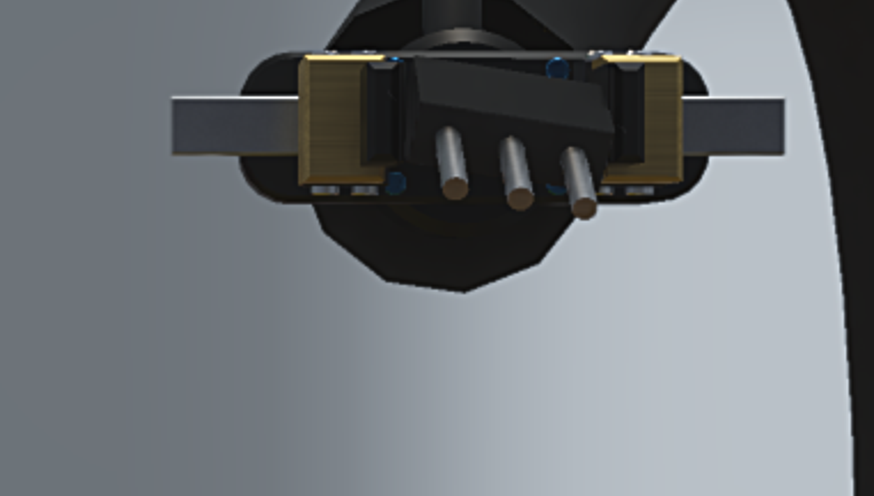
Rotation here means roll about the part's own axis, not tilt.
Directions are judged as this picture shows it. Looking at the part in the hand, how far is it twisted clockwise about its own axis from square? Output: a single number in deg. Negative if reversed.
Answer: 10
